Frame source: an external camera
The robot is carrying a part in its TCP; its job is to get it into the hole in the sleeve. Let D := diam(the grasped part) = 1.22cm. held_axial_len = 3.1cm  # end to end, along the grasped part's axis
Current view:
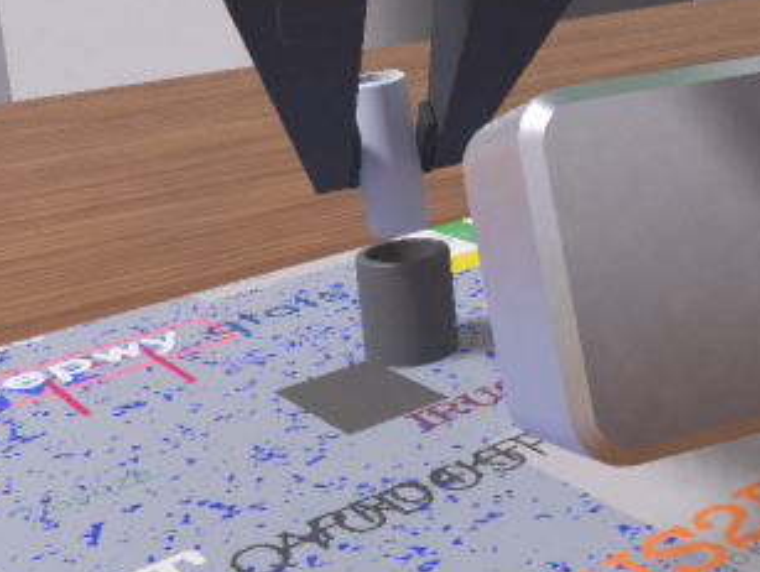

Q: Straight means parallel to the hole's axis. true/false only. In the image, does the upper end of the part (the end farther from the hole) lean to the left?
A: true
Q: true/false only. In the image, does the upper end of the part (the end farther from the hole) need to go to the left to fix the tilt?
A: false
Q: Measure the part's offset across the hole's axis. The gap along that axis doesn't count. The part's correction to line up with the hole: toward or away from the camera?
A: Away
